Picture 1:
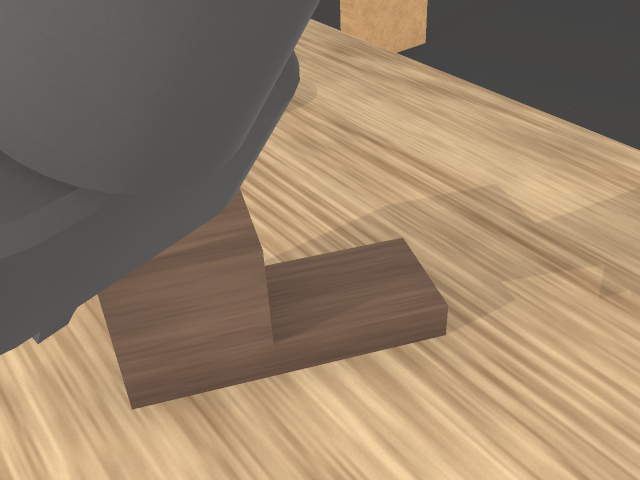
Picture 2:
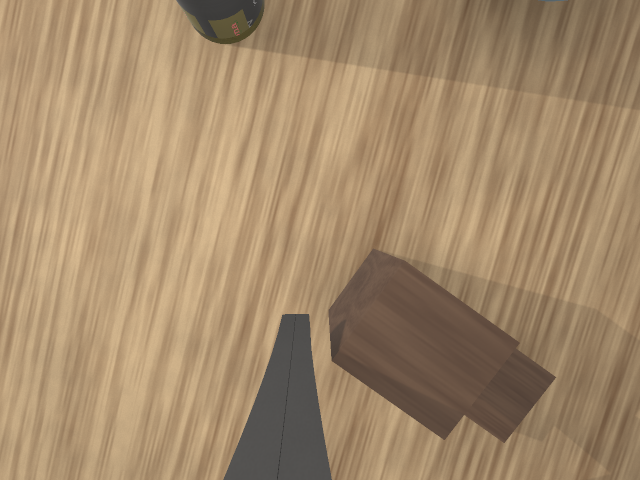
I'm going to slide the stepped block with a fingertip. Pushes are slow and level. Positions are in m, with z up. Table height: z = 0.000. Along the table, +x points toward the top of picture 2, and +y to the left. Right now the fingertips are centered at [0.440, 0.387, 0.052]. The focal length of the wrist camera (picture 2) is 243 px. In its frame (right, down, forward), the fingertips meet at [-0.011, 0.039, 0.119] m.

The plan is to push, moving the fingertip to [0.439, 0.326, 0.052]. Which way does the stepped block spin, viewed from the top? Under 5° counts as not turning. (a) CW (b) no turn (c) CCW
a
